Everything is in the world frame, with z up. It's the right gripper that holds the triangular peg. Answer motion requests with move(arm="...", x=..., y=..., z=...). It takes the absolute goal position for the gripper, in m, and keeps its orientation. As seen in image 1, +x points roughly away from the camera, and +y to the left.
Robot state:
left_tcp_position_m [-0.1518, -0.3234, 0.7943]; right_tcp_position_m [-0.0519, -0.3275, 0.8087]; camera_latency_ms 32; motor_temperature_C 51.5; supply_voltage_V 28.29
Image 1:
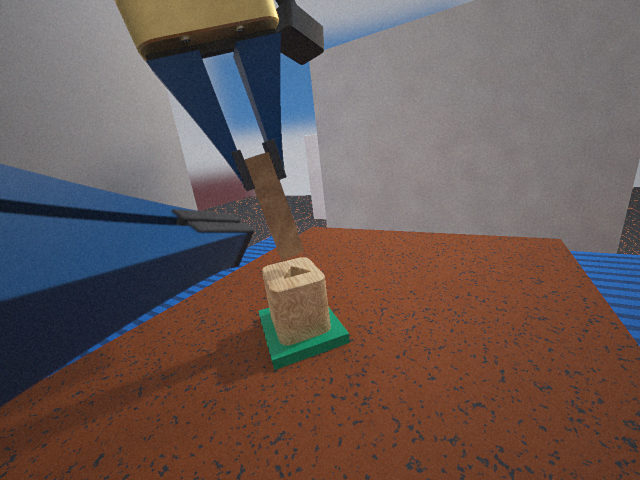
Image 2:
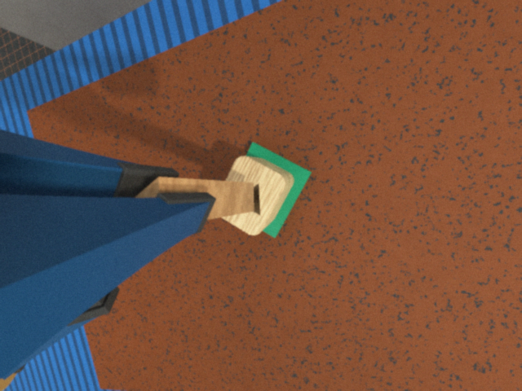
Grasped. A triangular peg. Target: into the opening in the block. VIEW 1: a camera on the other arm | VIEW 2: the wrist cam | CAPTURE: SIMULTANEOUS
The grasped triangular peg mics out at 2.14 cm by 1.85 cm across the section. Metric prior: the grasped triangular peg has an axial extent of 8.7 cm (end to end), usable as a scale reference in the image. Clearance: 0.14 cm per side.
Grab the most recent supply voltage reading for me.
28.29 V
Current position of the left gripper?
[-0.1518, -0.3234, 0.7943]
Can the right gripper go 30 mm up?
move(arm="right", x=-0.0519, y=-0.3275, z=0.8387)
